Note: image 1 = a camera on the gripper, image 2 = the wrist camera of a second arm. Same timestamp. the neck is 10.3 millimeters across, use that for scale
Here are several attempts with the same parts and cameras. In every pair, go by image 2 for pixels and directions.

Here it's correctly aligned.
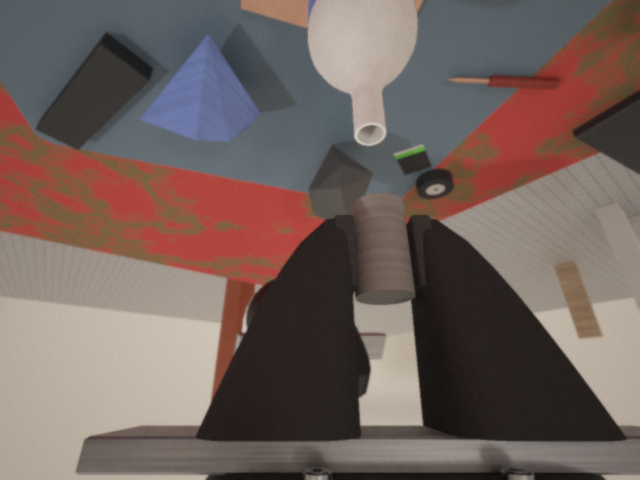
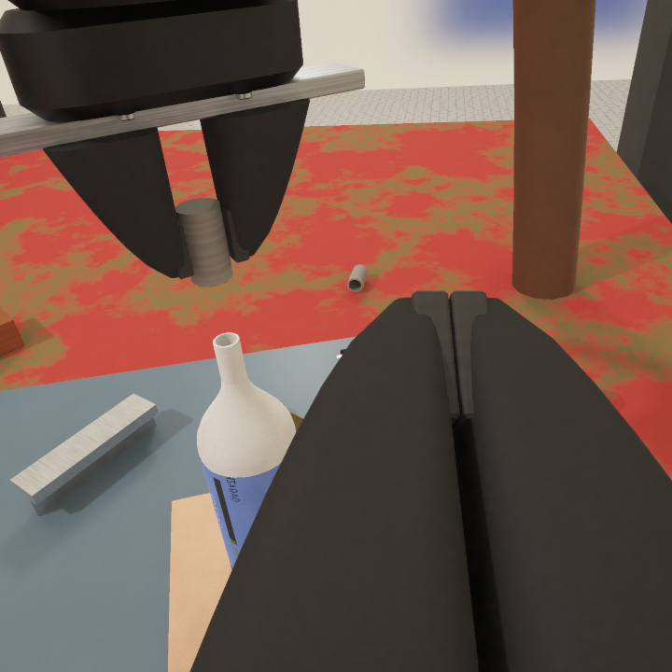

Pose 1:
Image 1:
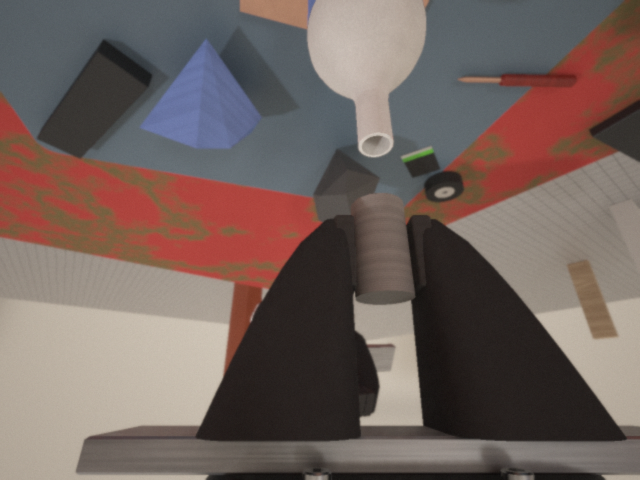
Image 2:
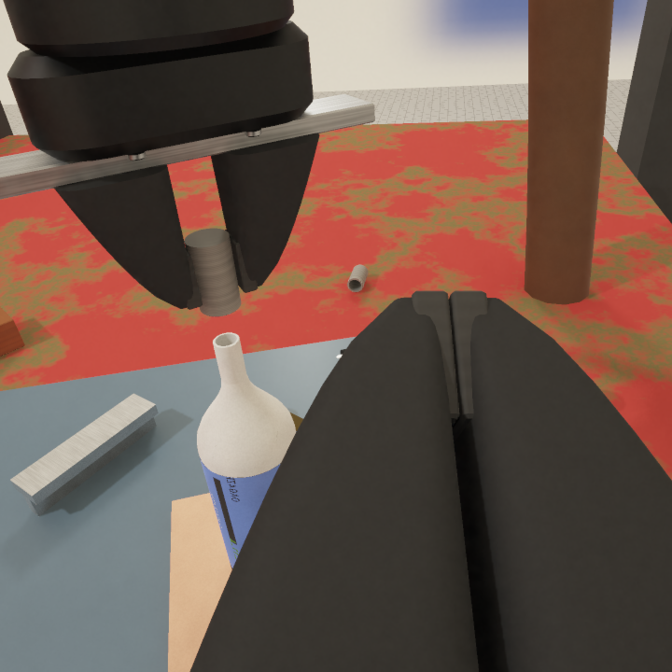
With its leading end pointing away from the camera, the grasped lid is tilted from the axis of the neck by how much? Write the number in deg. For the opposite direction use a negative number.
+1.0

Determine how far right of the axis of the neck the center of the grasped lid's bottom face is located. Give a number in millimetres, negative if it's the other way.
+1

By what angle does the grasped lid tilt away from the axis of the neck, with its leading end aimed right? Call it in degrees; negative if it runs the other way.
-0.4

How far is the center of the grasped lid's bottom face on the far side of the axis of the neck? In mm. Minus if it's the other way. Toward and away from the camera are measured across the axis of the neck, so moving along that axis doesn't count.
-5

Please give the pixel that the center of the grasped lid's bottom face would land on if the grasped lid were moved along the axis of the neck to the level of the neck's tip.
x=229, y=346

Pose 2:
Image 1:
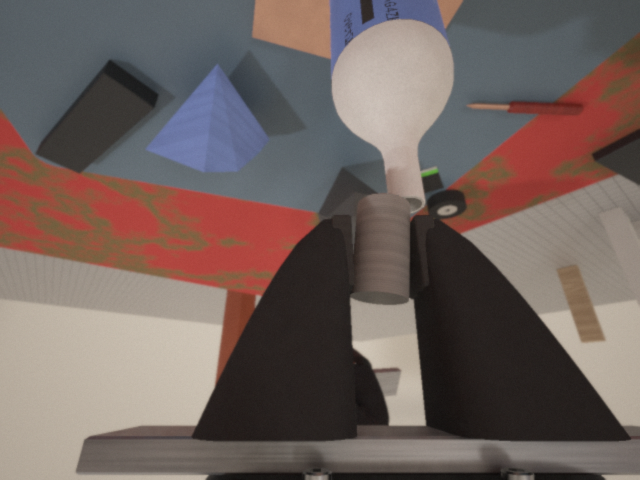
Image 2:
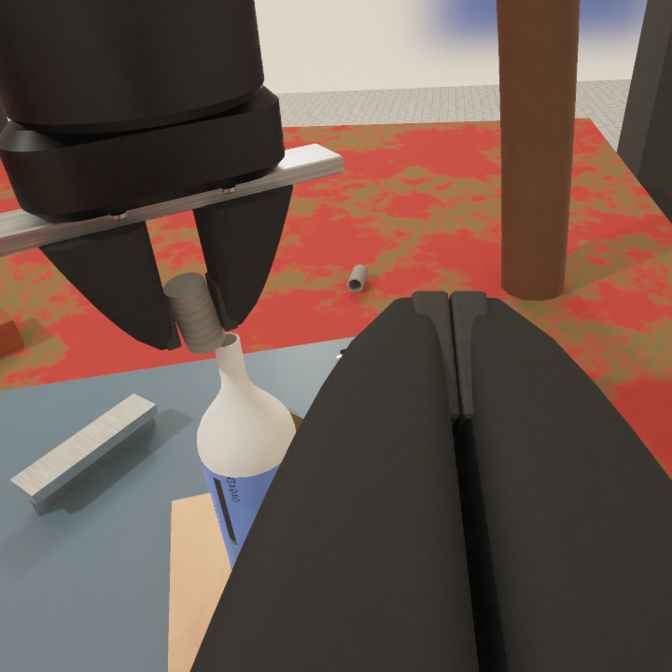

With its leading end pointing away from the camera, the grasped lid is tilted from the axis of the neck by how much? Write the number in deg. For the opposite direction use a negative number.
+4.8

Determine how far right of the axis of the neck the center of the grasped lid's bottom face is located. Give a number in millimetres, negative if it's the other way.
-7

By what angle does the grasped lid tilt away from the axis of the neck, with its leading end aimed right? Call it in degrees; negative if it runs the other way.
+6.0

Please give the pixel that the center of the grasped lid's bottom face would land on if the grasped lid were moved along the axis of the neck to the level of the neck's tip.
x=206, y=344

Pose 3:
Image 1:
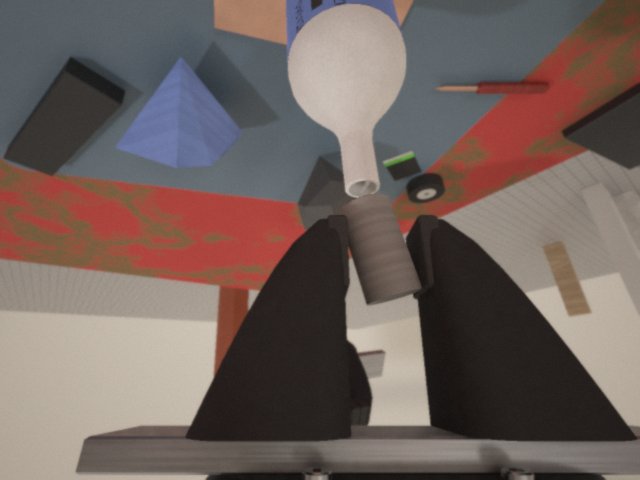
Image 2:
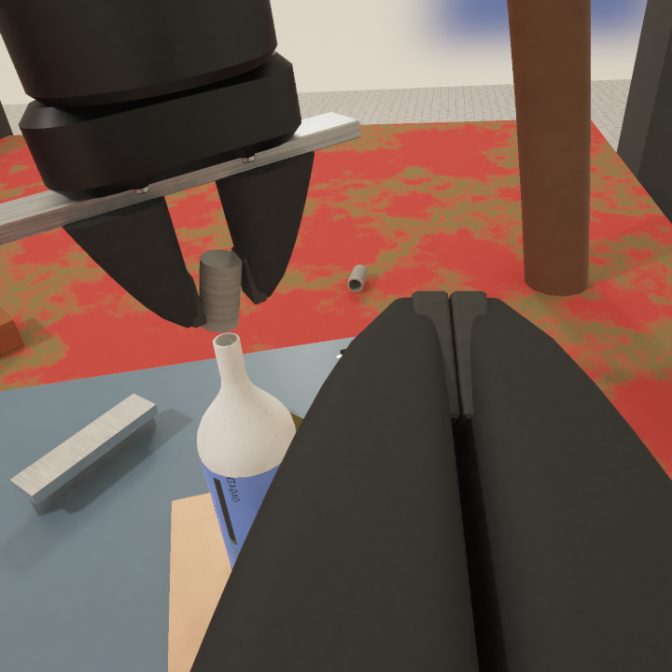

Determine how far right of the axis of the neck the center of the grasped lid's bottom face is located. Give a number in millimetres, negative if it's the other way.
-1

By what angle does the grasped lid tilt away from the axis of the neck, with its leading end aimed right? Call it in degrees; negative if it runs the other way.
-12.1

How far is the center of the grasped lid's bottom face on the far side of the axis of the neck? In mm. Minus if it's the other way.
+2

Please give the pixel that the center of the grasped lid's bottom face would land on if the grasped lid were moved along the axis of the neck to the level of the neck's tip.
x=222, y=338

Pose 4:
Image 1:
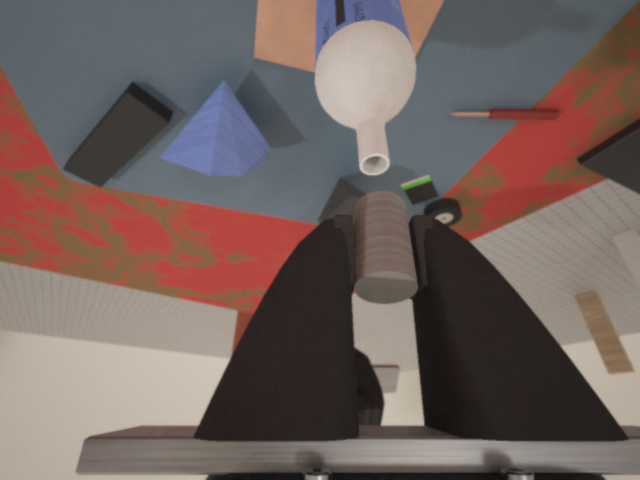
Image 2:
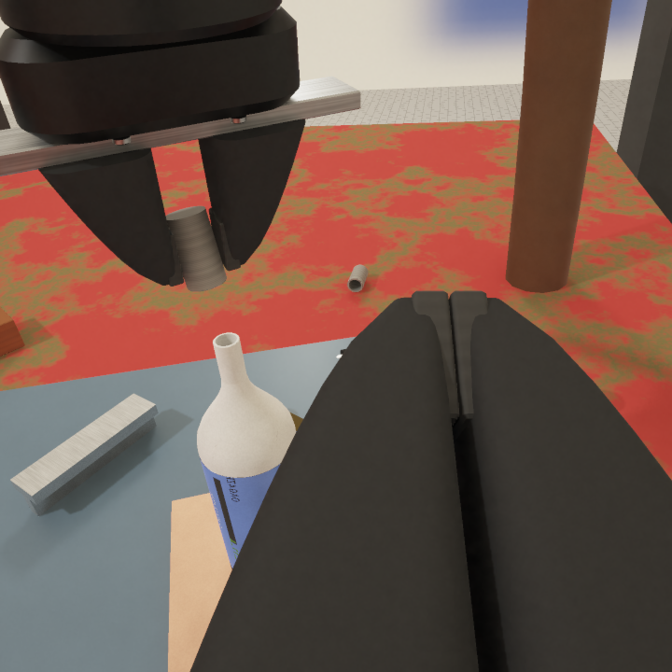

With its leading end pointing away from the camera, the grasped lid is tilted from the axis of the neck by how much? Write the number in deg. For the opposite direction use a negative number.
-7.8

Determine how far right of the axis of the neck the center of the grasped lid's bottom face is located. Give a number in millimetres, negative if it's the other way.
-2

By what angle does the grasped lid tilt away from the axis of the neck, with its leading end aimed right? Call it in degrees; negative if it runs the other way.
+5.2

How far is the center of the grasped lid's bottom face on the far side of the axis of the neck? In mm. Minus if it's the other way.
+5

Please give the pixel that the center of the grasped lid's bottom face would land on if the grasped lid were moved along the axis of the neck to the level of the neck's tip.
x=218, y=334

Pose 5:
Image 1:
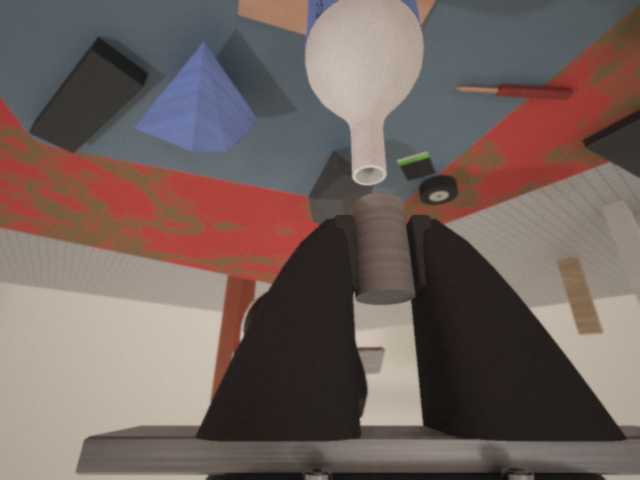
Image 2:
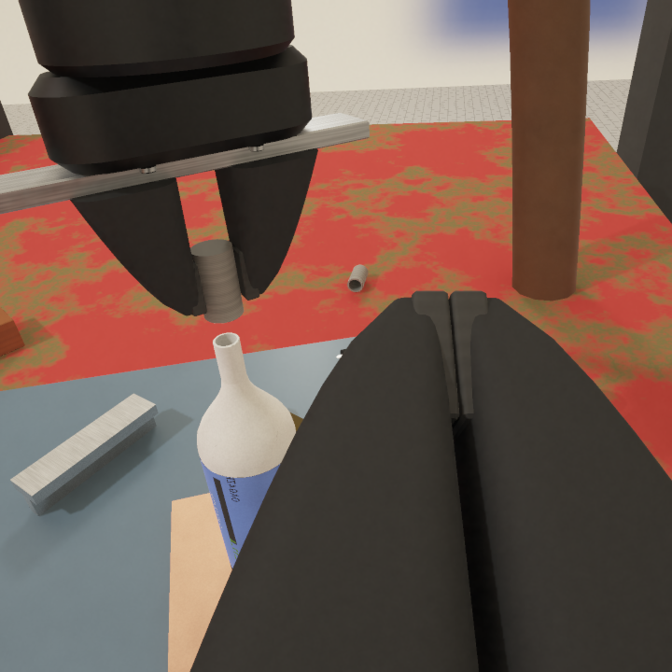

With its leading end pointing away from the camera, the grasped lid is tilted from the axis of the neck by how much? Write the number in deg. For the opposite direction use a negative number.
-2.0

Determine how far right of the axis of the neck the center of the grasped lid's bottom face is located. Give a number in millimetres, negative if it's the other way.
+1

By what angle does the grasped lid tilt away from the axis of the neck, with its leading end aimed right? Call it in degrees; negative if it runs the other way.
-0.5

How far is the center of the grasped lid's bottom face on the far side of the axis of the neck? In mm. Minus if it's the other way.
+1

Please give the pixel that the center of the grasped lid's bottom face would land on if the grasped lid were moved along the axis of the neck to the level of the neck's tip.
x=229, y=337
